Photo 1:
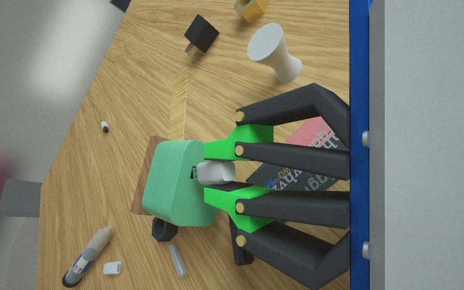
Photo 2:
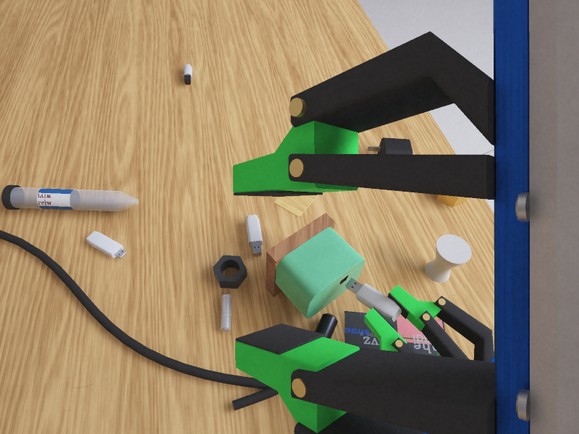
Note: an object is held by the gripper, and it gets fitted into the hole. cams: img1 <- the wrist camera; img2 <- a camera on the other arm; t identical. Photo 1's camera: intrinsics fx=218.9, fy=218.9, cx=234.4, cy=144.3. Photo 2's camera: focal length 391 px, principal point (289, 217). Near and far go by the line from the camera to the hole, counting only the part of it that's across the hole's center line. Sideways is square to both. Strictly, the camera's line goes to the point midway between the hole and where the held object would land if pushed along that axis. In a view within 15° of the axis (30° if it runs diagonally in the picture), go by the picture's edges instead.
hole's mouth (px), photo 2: (343, 280)
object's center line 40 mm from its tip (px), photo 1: (225, 171)
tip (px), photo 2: (349, 283)
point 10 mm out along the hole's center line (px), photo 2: (352, 289)
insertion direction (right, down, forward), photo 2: [-0.63, -0.64, 0.44]
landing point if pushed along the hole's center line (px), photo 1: (192, 172)
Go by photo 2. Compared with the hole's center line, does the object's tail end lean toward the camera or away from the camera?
toward
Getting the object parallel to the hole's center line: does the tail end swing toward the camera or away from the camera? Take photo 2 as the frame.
away
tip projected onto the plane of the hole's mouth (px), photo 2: (344, 278)
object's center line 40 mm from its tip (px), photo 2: (392, 312)
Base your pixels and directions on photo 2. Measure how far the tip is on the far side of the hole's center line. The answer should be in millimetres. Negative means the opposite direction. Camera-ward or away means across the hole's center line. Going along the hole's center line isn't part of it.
-2.4
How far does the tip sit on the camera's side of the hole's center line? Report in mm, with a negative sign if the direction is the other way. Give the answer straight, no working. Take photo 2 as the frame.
2.4
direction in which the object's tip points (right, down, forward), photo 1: [-0.51, 0.14, 0.85]
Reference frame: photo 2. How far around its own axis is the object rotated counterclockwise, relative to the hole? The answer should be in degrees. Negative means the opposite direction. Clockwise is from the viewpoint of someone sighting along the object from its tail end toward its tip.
17
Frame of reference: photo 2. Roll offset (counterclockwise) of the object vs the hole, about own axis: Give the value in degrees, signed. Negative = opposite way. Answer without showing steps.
17
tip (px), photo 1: (197, 173)
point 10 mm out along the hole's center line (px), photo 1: (204, 174)
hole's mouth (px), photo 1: (195, 173)
